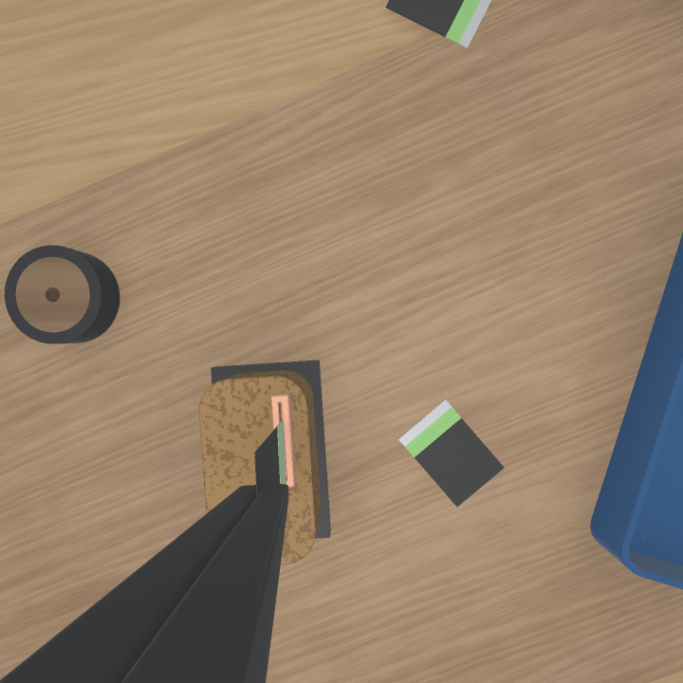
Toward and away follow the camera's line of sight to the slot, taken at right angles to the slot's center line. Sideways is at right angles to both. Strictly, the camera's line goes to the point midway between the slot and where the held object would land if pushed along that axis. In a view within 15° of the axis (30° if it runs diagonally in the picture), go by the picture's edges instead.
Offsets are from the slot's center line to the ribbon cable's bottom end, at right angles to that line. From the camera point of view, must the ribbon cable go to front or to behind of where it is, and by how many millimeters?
To front, 4 mm
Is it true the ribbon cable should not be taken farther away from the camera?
Yes
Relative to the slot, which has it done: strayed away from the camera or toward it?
away
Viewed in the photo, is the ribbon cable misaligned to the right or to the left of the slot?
Right
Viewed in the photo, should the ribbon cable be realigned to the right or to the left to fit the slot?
Left
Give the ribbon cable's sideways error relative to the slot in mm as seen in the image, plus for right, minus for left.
+3 mm
